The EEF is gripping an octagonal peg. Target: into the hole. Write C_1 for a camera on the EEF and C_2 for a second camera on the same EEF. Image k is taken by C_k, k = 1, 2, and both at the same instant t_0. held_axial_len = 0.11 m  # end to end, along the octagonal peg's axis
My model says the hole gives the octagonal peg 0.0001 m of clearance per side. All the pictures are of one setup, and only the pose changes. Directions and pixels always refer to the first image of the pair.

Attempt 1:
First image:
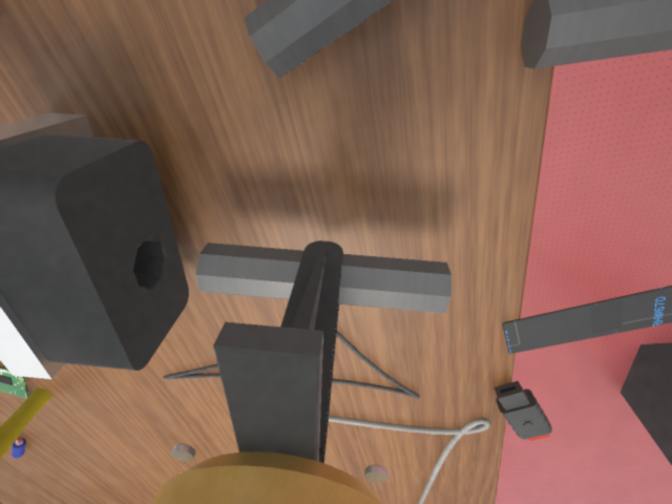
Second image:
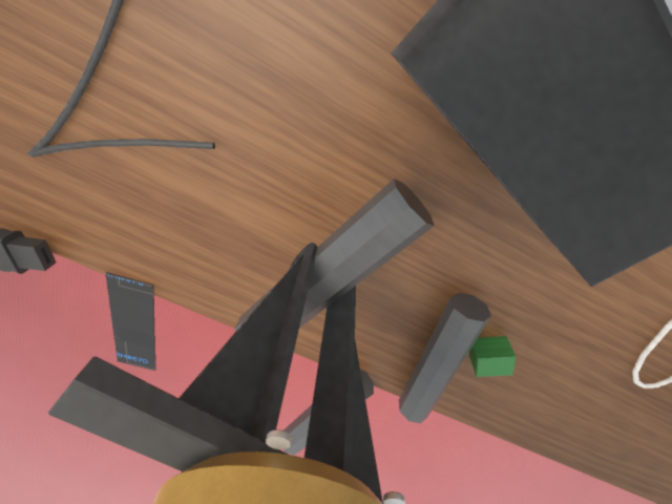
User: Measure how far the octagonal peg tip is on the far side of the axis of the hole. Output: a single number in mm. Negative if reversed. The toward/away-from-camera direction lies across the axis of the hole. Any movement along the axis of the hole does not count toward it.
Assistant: 0.0
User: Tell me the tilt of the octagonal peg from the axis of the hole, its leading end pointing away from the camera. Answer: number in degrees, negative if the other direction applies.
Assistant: 0
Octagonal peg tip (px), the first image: [207, 267]
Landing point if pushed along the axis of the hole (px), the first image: [151, 263]
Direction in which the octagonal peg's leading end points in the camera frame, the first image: [-1.00, -0.08, 0.04]

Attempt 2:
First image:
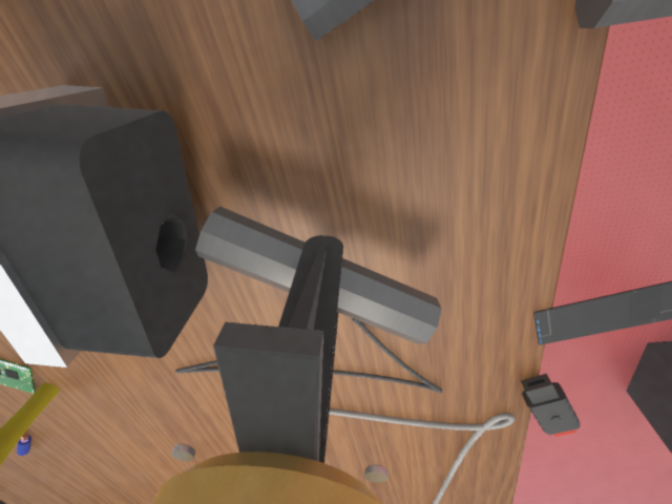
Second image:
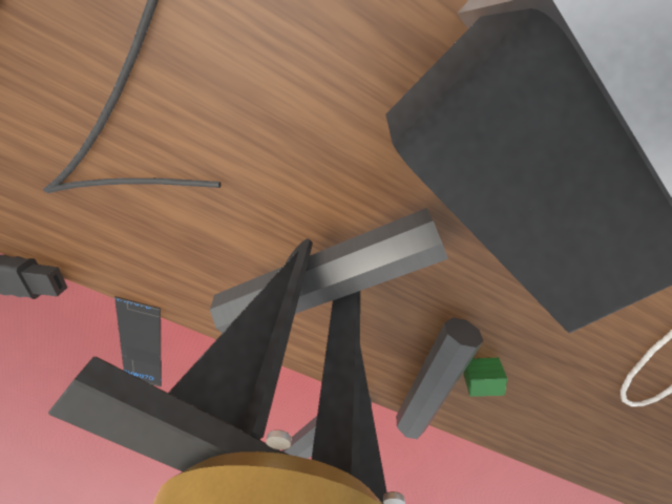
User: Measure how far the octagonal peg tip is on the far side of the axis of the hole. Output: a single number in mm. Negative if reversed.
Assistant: 0.3
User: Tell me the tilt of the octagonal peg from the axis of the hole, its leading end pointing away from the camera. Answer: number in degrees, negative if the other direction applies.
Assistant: -9
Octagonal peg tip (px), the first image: [209, 231]
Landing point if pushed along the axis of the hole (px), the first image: [174, 228]
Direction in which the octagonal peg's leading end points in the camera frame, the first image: [-0.91, -0.39, -0.12]

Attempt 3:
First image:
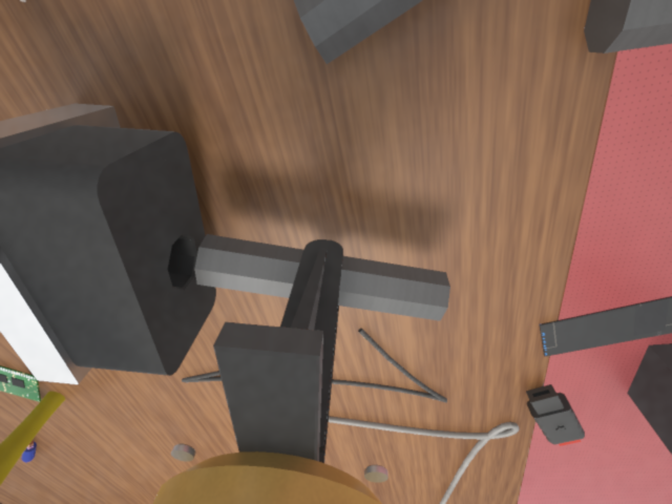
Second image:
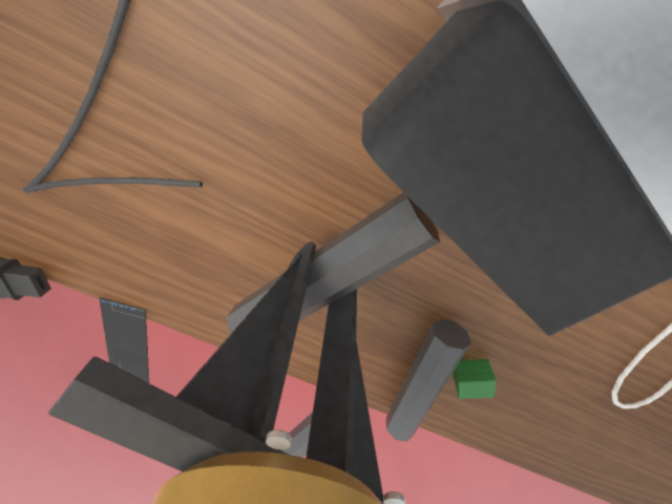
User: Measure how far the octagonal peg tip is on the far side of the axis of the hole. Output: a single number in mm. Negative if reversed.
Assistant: 2.2
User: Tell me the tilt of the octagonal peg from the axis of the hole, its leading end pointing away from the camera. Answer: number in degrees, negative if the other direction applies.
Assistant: -6
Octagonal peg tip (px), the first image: [205, 259]
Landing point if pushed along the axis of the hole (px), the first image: [186, 258]
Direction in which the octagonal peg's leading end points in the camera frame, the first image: [-0.99, -0.16, -0.05]
